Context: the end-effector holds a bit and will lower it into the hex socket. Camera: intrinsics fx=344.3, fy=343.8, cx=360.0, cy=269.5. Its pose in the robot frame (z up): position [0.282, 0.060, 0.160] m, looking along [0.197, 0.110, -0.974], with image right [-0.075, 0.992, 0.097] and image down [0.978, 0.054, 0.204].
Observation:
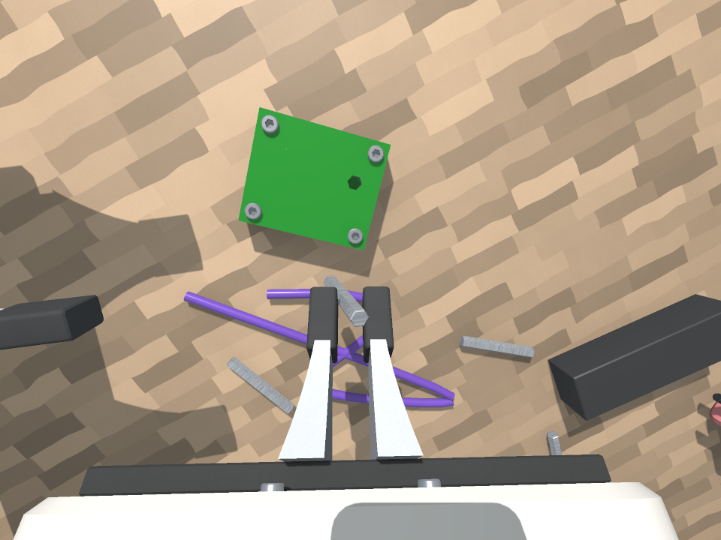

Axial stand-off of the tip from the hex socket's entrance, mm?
Unclear when looking along the axis: about 4 to 20 mm. A side view would help.
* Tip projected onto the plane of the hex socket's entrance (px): (329, 274)

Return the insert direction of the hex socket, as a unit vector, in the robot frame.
[0.00, 0.00, -1.00]
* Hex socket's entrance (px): (354, 182)

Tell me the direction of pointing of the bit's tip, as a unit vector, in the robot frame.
[-0.04, -0.21, -0.98]

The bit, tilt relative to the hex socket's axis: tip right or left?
Left

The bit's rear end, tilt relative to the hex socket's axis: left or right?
Right
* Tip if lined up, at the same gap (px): (357, 181)

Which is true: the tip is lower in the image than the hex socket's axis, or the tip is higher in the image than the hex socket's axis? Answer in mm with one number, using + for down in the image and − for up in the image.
40.6

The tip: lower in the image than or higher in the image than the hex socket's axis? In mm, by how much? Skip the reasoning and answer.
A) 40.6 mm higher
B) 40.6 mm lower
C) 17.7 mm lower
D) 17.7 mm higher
B

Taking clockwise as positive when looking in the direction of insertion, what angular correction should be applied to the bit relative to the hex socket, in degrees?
14°

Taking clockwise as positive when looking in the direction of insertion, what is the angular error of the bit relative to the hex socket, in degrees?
-14°
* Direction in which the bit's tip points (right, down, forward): [-0.30, -0.25, 0.92]

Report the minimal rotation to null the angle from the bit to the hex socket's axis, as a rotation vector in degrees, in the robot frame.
[12, -2, 0]

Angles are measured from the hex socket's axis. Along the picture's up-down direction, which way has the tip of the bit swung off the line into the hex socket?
Upward

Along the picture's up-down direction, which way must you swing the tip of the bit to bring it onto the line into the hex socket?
Downward
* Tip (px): (330, 281)

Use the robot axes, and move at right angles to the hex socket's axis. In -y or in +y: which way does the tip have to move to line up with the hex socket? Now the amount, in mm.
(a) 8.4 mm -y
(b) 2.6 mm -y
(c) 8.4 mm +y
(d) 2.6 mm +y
c
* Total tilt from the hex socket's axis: 13°
